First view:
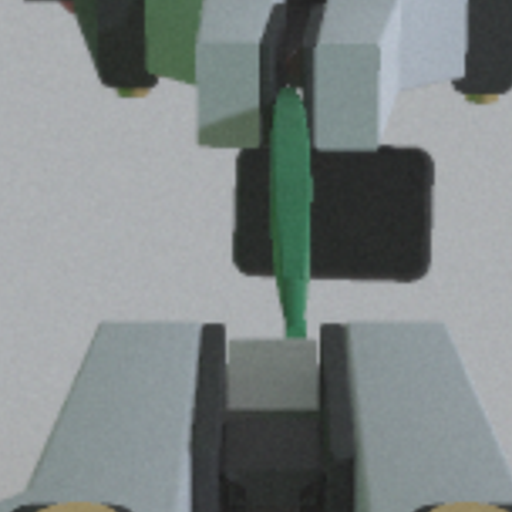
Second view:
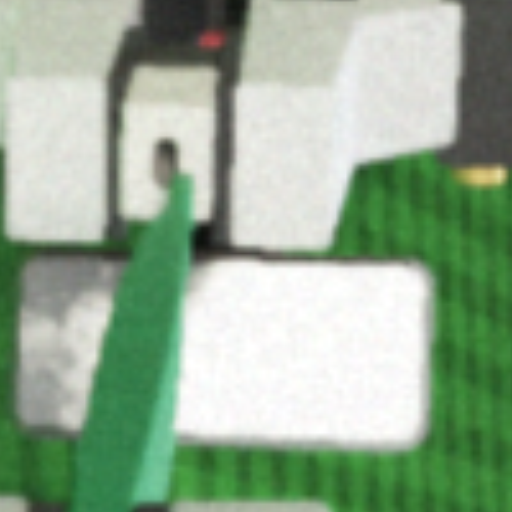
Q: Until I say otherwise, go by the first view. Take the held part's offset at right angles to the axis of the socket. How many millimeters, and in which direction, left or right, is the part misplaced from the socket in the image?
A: 1.7 mm, right
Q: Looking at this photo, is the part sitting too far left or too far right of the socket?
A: It's sitting too far right.
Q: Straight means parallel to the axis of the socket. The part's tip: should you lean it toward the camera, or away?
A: away
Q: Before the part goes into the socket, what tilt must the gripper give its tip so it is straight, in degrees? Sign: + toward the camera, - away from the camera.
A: -2°
